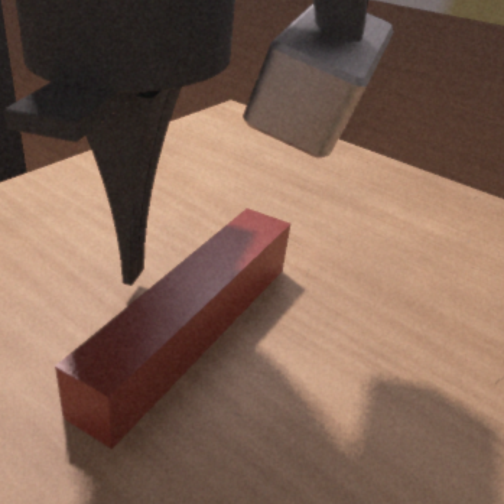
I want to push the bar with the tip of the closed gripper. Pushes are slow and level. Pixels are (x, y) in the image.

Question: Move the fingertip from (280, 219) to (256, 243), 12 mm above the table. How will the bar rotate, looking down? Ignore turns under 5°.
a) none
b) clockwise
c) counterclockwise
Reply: a
